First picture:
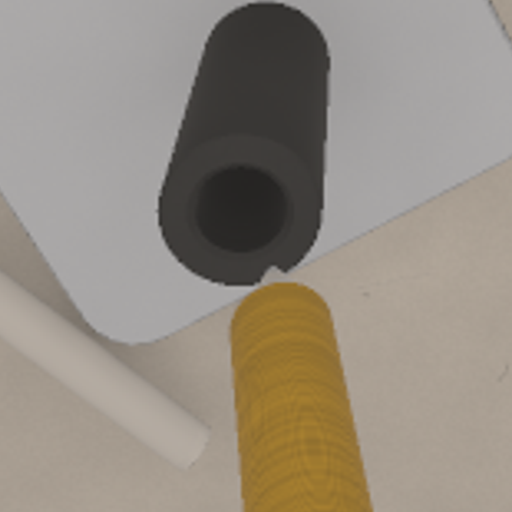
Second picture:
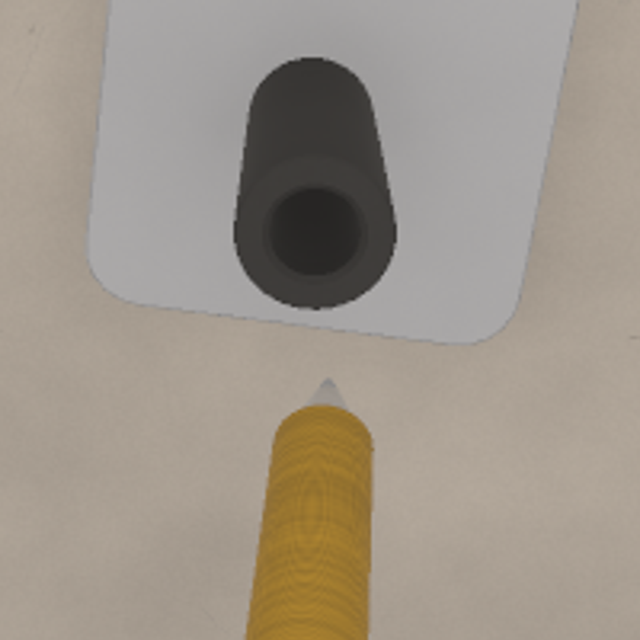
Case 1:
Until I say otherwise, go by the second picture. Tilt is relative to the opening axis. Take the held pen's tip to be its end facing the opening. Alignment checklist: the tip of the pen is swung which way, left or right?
right

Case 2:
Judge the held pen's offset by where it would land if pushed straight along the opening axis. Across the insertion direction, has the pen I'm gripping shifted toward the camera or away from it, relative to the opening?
It has shifted away from the camera.

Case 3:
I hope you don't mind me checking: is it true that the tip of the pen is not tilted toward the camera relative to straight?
No

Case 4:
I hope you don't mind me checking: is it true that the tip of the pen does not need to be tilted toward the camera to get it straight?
Yes

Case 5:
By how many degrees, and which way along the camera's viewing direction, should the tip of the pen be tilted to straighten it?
5.3° away from the camera

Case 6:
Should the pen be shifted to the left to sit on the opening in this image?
Yes
